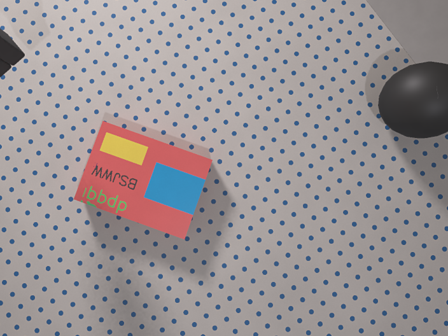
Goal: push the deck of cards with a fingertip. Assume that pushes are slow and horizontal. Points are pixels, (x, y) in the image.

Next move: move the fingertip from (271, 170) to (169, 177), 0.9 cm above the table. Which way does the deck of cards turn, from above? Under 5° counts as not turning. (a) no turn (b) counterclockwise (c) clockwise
a
